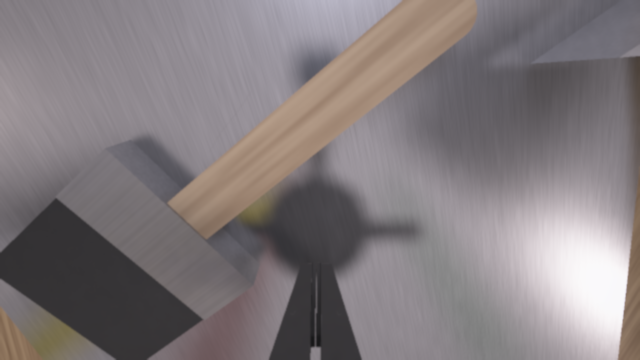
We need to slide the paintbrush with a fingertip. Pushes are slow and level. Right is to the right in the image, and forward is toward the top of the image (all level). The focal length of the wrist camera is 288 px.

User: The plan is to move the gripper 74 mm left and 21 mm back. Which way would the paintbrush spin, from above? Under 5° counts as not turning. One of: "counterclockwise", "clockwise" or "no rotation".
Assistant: clockwise
